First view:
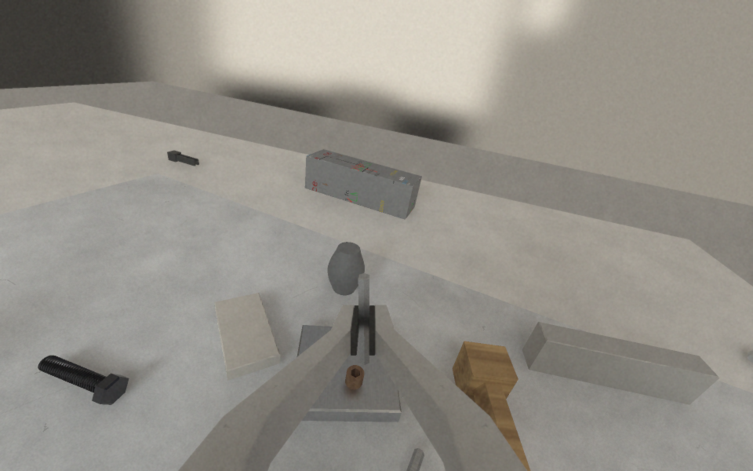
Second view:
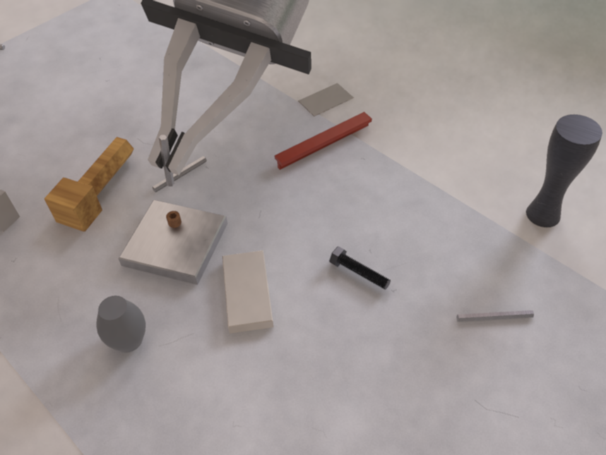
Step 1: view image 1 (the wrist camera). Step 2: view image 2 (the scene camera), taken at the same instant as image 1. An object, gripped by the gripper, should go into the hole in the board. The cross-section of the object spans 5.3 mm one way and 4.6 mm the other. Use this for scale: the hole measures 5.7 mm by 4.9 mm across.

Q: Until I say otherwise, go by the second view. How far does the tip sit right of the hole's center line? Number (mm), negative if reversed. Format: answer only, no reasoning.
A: 4.5

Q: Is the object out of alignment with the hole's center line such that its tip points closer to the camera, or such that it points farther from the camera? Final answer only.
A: Farther

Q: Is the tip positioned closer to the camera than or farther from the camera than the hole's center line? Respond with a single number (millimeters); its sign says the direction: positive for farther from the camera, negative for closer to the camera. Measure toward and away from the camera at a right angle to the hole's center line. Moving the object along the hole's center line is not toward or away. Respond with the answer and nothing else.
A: 8.6

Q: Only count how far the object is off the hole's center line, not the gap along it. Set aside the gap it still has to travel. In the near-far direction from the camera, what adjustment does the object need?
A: Move it nearer the camera.

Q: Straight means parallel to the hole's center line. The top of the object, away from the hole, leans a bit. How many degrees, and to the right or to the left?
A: 3.8° to the right

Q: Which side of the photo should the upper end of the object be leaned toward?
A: The left.
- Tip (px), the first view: (364, 361)
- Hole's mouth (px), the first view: (355, 372)
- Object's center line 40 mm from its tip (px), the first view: (364, 292)
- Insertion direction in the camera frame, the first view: [-0.15, 0.85, 0.50]
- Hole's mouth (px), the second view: (172, 215)
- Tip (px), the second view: (170, 183)
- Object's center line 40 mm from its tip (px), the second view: (164, 145)
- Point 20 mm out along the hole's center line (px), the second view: (167, 196)
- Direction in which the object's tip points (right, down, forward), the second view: [-0.08, 0.54, 0.84]
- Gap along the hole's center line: 22.3 mm
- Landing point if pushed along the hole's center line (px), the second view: (176, 205)
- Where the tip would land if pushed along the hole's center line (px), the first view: (358, 389)
